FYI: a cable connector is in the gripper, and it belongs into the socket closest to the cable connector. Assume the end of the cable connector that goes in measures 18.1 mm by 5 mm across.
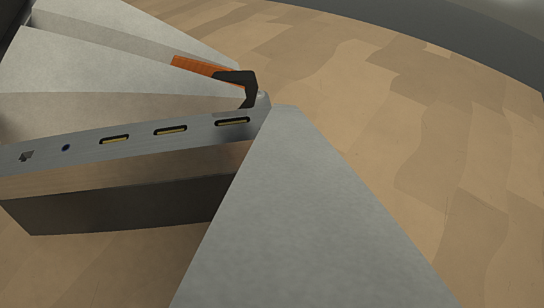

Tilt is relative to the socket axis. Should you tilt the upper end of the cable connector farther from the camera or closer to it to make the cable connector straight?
farther
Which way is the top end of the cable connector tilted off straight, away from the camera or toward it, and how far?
Toward the camera, 15.6 degrees
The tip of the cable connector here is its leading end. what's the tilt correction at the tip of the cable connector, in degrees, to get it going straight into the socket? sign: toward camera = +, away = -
+15.6°
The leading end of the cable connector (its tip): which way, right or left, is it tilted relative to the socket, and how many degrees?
Left, 9.7°
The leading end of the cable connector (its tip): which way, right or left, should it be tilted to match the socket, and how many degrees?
Right, 9.7°
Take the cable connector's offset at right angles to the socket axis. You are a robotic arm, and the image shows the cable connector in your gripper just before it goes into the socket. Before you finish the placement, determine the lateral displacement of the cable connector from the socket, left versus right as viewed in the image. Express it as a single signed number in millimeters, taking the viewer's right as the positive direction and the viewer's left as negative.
-0.8 mm
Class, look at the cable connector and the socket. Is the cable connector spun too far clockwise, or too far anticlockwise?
anticlockwise
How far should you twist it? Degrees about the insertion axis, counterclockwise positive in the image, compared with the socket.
-4.1
